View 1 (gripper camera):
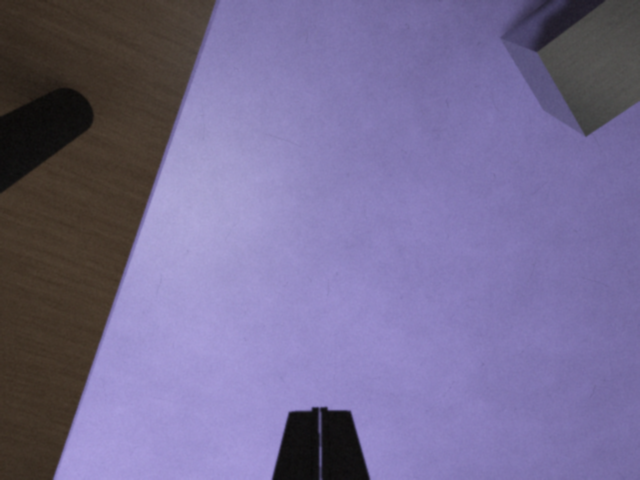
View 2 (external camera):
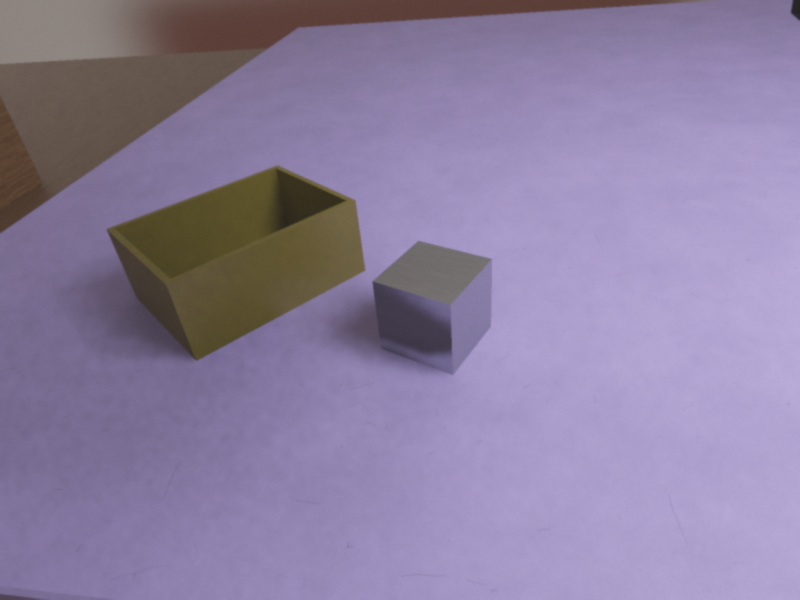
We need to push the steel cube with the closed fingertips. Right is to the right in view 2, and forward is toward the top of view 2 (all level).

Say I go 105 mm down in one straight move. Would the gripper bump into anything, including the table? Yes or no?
No
